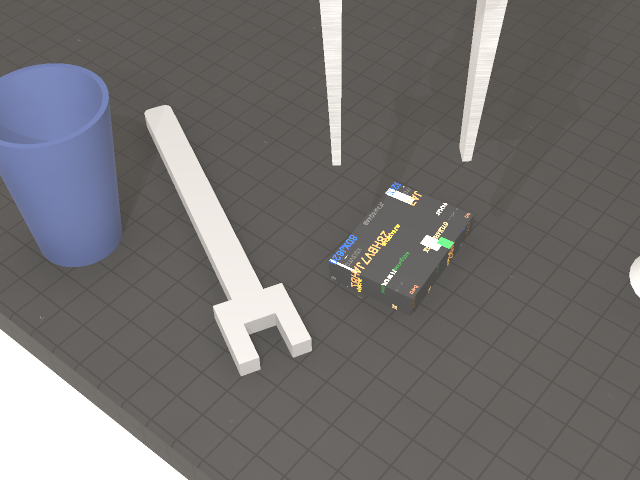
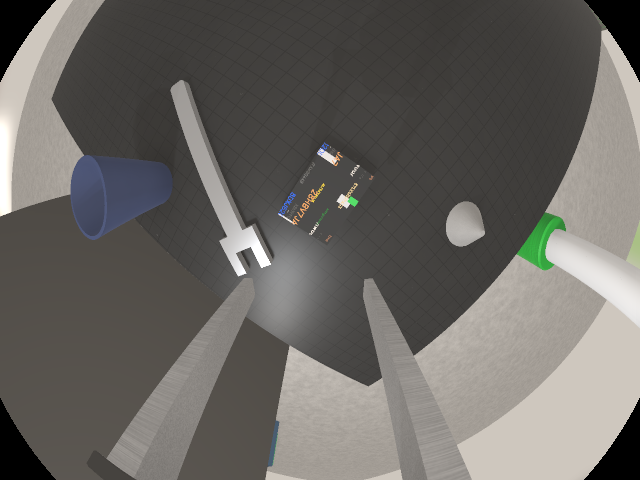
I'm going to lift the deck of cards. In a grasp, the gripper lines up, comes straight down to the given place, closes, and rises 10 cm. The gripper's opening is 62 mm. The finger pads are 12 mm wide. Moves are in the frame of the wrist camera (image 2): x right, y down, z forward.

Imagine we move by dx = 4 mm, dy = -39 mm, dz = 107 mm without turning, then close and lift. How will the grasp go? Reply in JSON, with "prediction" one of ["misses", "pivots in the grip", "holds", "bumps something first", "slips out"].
{"prediction": "slips out"}
